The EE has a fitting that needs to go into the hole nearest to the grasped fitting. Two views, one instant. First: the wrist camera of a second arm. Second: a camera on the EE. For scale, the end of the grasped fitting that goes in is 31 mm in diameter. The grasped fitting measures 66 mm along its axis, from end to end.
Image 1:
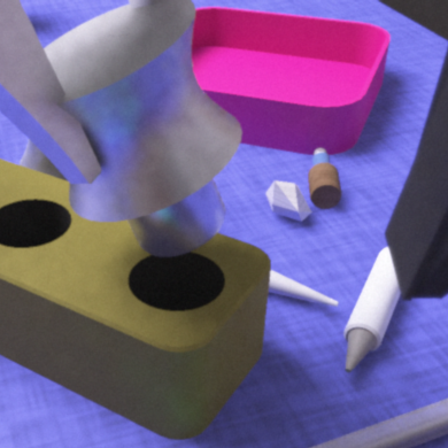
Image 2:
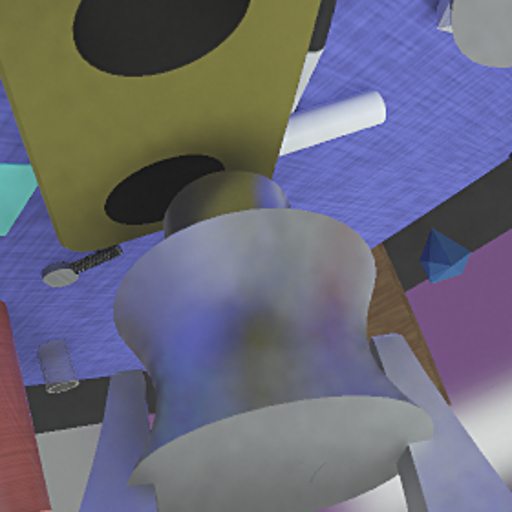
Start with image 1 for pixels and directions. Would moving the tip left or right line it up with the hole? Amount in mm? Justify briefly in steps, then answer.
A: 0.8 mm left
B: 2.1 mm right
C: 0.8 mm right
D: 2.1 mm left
Tip at (183, 227), hole at (176, 279)
Gap along the axis ≈ 12.9 mm
Pushed straight in, it lands at (182, 258)
Its miss has a component of 6.2 px right
Scale that way ≈ 2.98 px/mm
Offset = 6.2 / 2.98 = 2.1 mm
=> D

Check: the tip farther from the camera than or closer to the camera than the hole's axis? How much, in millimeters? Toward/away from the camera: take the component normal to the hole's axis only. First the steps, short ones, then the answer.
Image 1: tip at (183, 227), hole at (176, 279)
Image 2: tip at (226, 215), hole at (165, 191)
Let g be the gap along the axis, d the offset away from image 1's camera, and s the offset to the right in image 1
s ≈ 2.1 mm
In image 1 it looks 17.3 mm out along the axis: 0.78 g + 0.63 d = 17.3
In image 2 it looks 11.6 mm across the axis (right is positive): 0.93 d + 0.36 s = 11.6
Solving: g = 12.8 mm, d = 11.7 mm
=> Farther, 11.7 mm

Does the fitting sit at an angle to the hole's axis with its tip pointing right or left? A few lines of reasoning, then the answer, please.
Tip at (183, 227)
50 mm back along its center line: (122, 97)
If it were straight, that would be at (184, 85)
The difference has a component of 62.7 px left
At about 3.42 px/mm, that's 62.7 / 3.42 = 18.3 mm
Its back end leans asin(18.3 / 50) = 21° that way, so its tip points right
=> Right
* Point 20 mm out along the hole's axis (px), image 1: (176, 229)
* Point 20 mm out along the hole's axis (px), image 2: (192, 261)
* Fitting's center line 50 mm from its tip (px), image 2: (268, 398)
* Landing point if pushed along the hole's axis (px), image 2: (207, 171)
